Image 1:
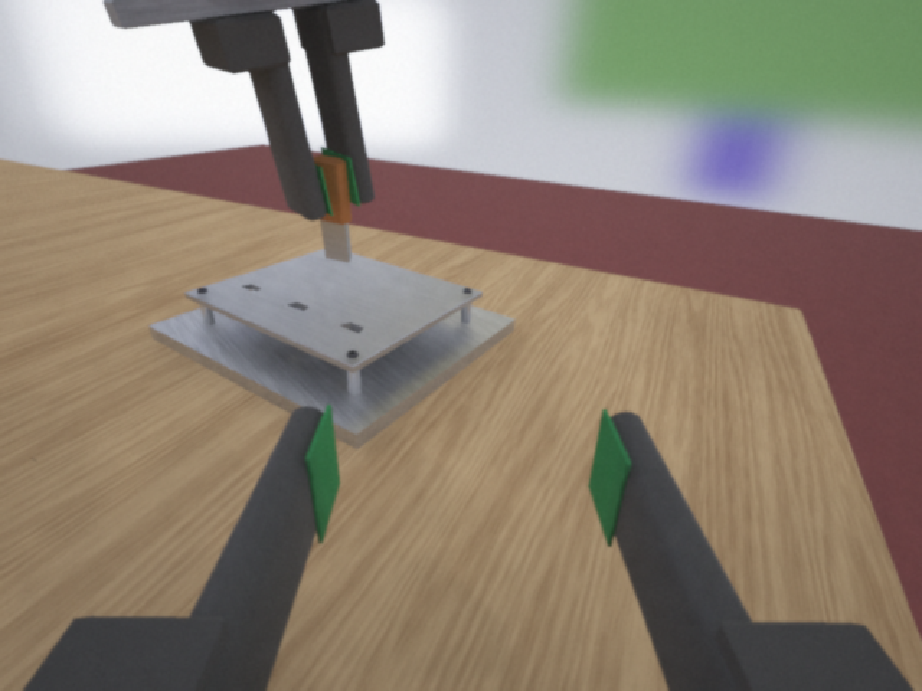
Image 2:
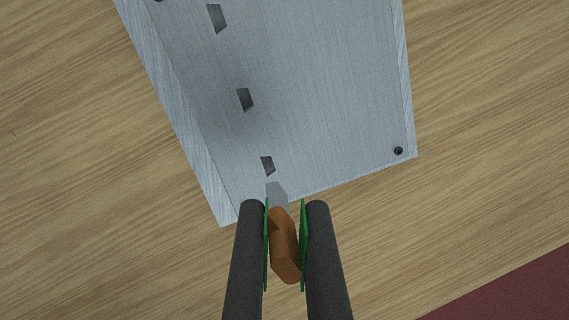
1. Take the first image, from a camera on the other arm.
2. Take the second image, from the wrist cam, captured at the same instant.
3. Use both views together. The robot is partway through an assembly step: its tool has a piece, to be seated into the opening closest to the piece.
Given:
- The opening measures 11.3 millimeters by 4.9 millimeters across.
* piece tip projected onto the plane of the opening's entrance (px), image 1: [345, 324]
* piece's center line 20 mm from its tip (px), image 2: [281, 227]
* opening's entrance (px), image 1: [353, 327]
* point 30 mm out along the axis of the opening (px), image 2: [281, 199]
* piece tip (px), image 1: [340, 258]
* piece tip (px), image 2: [277, 190]
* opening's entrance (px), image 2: [268, 165]
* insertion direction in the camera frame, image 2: [-0.20, -0.42, 0.89]
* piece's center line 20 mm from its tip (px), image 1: [334, 209]
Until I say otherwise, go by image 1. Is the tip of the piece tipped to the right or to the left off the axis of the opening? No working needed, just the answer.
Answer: right
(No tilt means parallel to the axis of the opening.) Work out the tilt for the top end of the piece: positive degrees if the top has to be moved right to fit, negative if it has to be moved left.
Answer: +3°
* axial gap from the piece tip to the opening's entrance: 2.9 cm
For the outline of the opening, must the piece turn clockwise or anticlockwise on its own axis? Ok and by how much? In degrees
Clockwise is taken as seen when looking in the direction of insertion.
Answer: 14 degrees clockwise
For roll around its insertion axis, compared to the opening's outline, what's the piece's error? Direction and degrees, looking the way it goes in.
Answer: Counterclockwise 14°
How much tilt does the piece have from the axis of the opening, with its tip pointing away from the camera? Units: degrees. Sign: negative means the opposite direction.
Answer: 9
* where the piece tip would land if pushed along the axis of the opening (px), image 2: [265, 157]
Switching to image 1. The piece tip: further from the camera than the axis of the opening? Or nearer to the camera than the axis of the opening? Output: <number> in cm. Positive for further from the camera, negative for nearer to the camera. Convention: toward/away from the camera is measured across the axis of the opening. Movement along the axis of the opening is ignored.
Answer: 0.3
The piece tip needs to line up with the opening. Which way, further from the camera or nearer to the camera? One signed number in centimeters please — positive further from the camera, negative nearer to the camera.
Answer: -0.3
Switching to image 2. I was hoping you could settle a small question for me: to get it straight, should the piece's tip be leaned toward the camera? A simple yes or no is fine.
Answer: No
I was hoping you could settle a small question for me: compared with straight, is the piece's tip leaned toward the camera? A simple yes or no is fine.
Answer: Yes
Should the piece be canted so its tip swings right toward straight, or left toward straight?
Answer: Left
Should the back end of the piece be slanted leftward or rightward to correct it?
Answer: It should be slanted rightward.
